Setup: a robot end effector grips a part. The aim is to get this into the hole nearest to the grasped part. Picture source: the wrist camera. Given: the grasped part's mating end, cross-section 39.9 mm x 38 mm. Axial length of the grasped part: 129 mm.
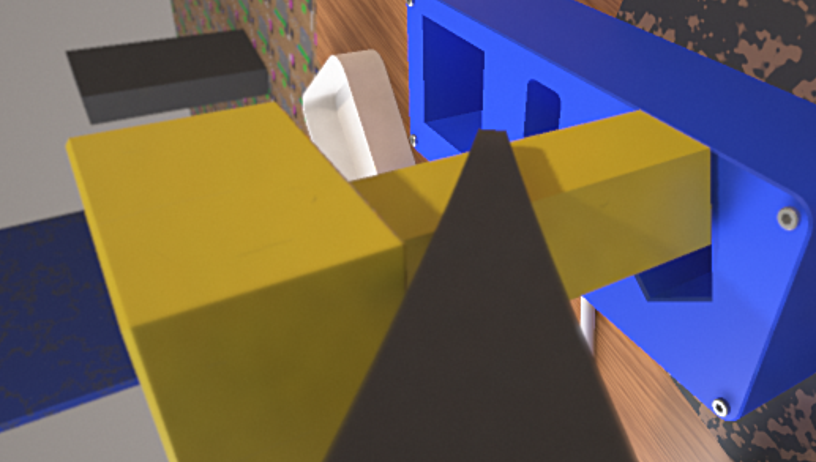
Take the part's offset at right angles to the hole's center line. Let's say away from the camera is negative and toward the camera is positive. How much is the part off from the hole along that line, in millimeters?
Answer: +11 mm

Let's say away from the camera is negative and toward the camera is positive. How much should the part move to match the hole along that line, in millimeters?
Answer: -11 mm

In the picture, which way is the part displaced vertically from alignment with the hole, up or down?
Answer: Up

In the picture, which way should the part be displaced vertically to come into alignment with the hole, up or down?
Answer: Down
